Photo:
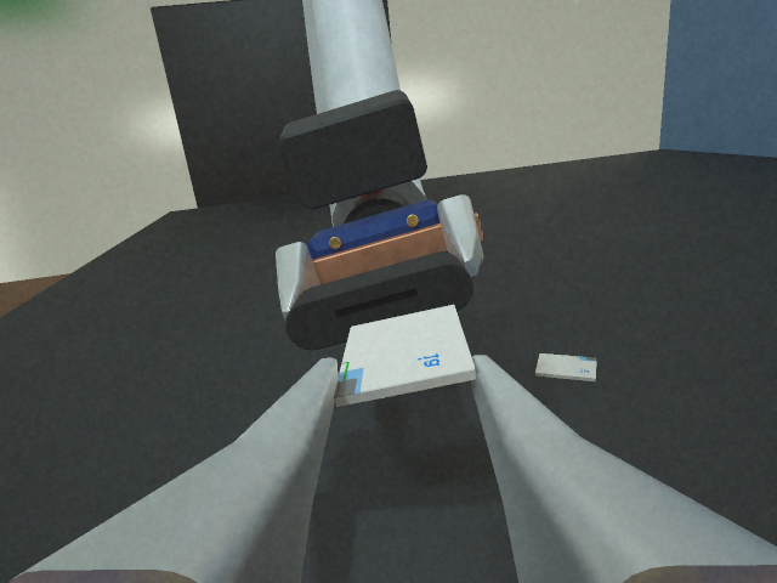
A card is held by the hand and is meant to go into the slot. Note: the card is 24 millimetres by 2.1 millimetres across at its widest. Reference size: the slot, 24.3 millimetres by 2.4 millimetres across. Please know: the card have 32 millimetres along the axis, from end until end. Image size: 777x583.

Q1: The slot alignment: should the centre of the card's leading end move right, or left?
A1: Left

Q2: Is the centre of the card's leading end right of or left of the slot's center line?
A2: Right

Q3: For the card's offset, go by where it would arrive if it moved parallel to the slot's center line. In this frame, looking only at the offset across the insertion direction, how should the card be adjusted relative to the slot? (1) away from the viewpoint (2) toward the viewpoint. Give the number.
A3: 1

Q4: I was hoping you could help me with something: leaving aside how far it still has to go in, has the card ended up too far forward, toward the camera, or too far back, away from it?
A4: forward

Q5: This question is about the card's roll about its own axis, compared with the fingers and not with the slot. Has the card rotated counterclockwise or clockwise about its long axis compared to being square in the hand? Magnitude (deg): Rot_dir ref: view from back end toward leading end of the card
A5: 12° counterclockwise

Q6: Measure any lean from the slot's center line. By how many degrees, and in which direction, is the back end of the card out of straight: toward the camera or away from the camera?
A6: 2°, away from the camera

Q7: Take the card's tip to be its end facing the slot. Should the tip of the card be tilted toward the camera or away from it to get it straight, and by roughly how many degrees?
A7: Away from the camera, 2°

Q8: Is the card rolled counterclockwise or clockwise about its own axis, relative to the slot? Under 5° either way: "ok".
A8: ok

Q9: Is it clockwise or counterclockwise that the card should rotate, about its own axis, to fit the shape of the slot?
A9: Counterclockwise
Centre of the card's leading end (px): (403, 319)
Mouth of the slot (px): (375, 303)
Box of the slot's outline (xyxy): [333, 288, 418, 318]
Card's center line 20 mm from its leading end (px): (403, 357)
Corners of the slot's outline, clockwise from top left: (333, 310), (416, 288), (418, 296), (336, 318)
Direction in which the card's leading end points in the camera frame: [0.02, -0.30, 0.95]
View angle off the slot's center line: 17°
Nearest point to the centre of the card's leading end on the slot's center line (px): (373, 339)
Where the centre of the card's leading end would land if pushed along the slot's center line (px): (399, 287)
